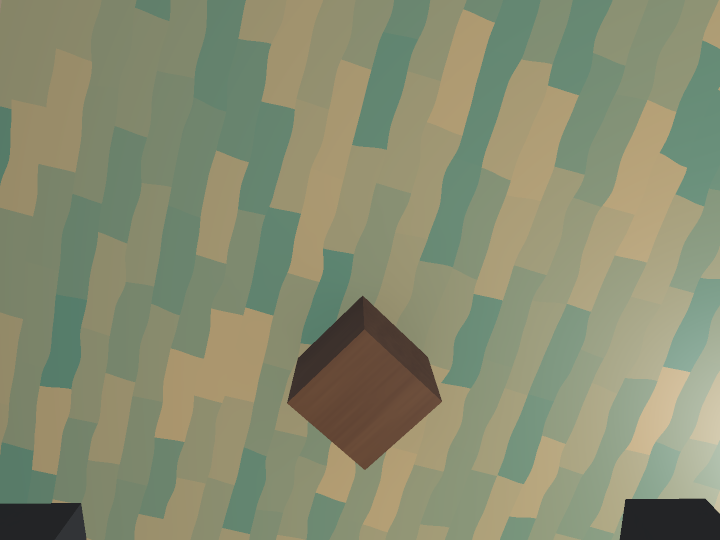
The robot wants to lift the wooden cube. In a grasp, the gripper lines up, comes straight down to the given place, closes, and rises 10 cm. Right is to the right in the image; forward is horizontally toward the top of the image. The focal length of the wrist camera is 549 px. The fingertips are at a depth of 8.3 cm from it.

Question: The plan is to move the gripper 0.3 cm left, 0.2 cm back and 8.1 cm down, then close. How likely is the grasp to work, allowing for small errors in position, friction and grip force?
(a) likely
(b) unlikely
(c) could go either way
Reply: b

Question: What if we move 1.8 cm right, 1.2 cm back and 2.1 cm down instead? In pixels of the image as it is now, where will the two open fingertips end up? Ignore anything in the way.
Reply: [239, 503] and [655, 500]

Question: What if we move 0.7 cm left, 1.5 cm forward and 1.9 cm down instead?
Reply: [89, 379] and [542, 377]

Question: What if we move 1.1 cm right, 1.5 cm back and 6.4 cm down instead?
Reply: [243, 406] and [542, 404]

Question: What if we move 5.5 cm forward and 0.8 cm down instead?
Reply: [65, 153] and [639, 153]
